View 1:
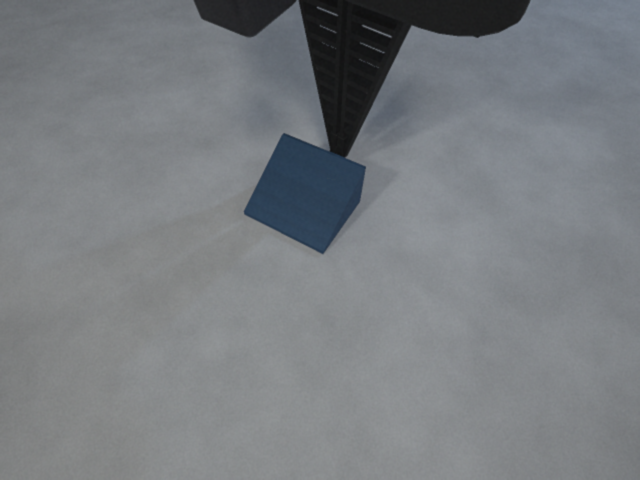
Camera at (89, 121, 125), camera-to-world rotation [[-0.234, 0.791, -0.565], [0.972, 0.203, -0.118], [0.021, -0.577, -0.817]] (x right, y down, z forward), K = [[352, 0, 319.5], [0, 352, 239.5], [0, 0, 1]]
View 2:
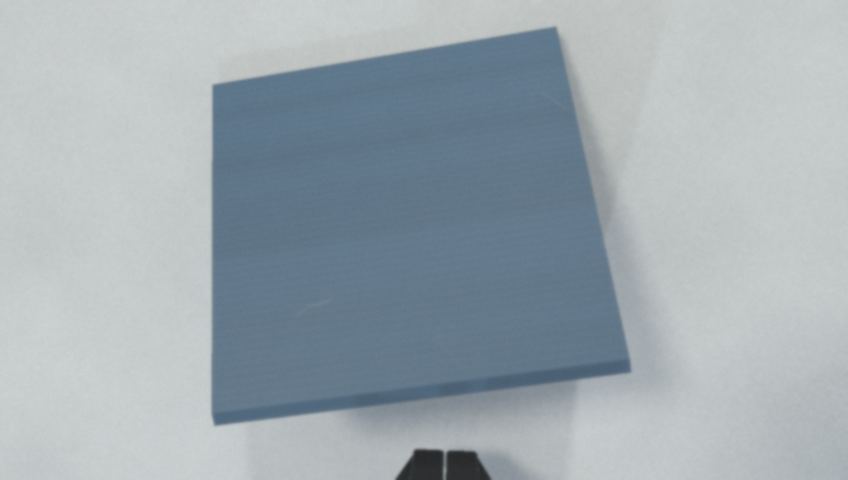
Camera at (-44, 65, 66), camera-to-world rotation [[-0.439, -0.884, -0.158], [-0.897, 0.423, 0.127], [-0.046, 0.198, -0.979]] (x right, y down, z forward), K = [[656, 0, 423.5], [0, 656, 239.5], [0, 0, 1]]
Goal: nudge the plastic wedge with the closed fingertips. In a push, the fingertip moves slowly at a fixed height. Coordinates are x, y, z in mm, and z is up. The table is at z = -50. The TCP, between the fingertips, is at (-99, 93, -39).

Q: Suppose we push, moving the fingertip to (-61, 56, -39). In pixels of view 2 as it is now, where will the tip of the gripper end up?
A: (552, 179)

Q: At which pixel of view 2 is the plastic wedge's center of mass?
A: (407, 246)

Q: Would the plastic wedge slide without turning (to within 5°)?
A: No.
